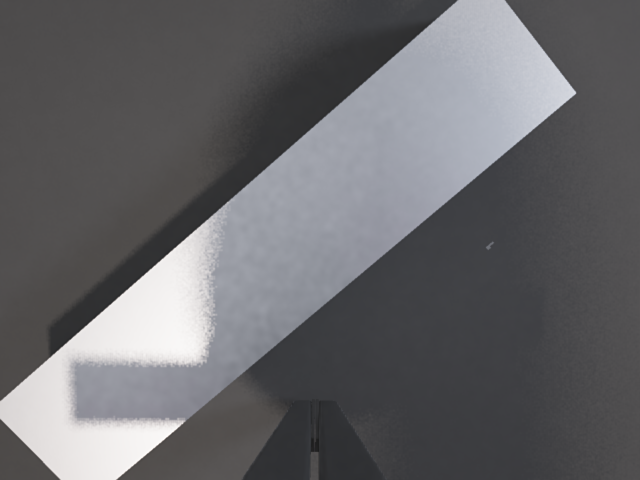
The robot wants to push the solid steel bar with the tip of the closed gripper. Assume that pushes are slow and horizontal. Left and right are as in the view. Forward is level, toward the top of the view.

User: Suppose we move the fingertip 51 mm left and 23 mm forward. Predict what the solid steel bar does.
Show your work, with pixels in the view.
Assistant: The push goes from (315, 405) to (128, 327).
In the view, it goes mostly left.
The center of mass is at (277, 249). Projected to the push's height, it's at (279, 245).
The push's line passes below the center of mass.
Pushing left, below the center of mass, turns it clockwise.
Answer: It slides, and turns clockwise by about 20° (seen from above).
